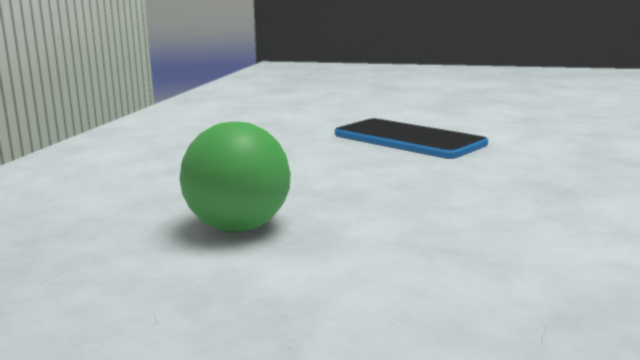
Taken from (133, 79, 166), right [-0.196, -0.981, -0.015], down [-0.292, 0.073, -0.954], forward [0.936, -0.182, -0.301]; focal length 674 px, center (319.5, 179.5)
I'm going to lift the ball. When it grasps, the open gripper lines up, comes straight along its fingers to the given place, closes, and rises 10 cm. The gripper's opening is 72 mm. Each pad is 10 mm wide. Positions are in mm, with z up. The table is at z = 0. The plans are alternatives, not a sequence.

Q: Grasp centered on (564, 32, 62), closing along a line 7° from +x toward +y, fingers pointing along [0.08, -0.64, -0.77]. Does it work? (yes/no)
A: no

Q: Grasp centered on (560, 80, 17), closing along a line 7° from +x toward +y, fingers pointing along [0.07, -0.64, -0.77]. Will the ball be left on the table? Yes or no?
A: Yes
